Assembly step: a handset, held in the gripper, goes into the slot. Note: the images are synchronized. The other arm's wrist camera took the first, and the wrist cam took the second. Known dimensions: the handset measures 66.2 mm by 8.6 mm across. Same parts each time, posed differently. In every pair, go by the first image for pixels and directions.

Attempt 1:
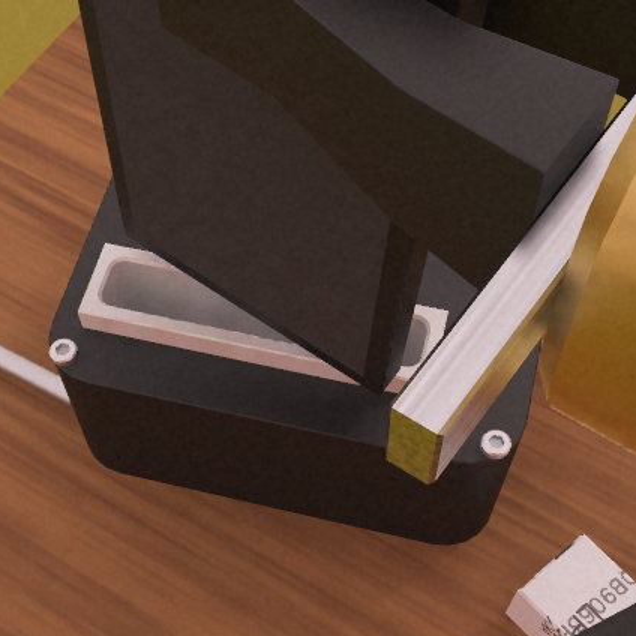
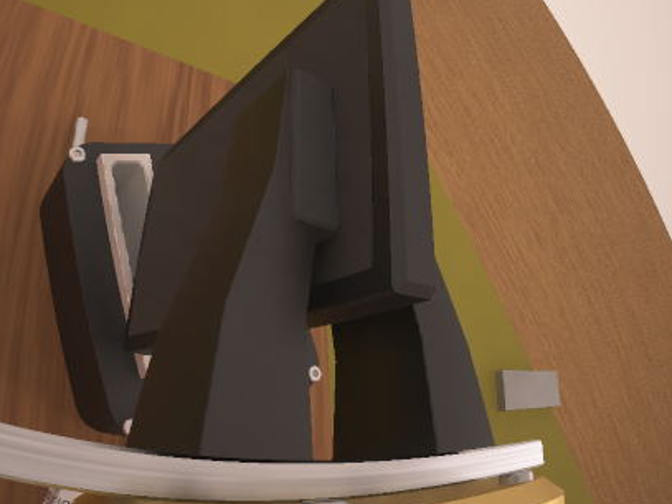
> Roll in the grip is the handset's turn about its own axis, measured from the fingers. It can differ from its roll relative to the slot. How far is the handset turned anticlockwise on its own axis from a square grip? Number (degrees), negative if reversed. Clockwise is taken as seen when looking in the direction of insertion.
0
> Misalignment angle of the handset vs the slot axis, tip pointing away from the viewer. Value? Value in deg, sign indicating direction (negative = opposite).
+2
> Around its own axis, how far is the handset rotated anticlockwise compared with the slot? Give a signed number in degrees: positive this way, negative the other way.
-22
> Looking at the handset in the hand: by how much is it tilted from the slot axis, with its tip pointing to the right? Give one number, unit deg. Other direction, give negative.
-2
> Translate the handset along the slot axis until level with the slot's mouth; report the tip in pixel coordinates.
(258, 309)

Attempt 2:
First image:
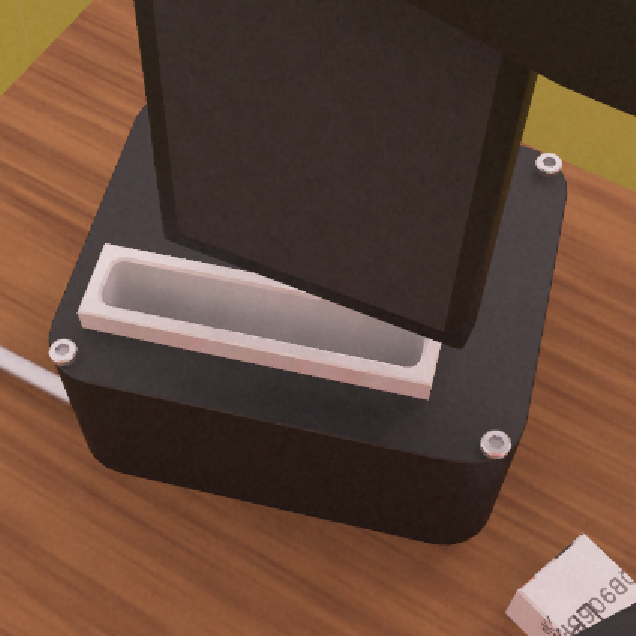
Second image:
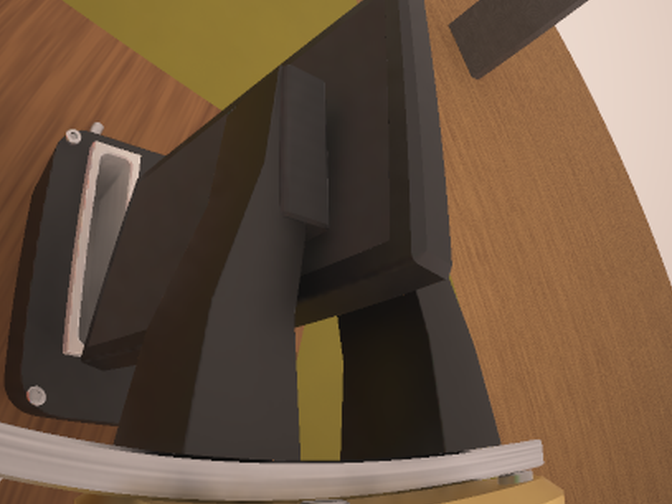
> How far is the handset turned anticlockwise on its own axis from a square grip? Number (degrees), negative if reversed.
-8
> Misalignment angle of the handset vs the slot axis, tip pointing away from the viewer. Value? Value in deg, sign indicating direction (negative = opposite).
-6
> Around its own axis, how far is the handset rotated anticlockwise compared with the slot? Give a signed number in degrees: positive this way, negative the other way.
-12
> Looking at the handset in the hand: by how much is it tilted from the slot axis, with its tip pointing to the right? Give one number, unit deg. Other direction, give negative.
-1
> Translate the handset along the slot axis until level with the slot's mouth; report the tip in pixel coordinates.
(314, 310)

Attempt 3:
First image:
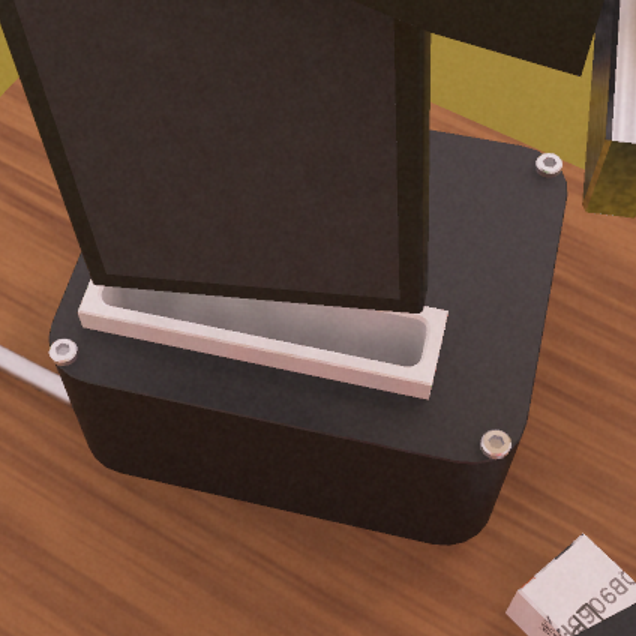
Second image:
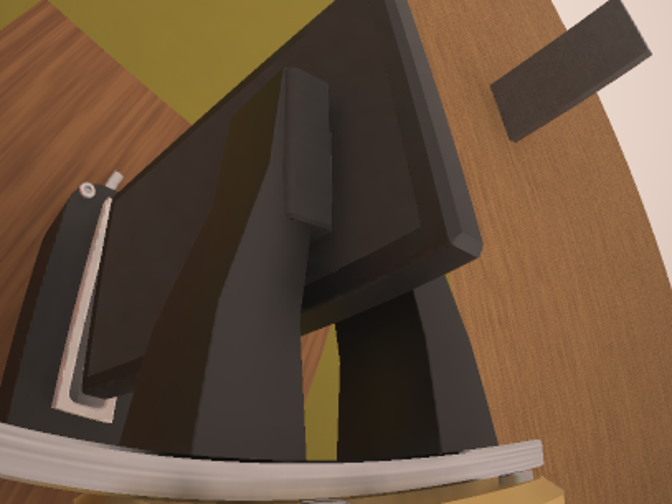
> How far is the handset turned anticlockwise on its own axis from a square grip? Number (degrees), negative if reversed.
-1
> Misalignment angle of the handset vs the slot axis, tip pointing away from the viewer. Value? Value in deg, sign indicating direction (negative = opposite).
-9
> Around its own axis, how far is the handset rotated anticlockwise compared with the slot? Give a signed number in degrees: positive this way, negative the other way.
+3
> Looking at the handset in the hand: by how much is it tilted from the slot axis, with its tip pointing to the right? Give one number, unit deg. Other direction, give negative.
+4
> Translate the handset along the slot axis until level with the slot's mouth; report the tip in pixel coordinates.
(259, 331)
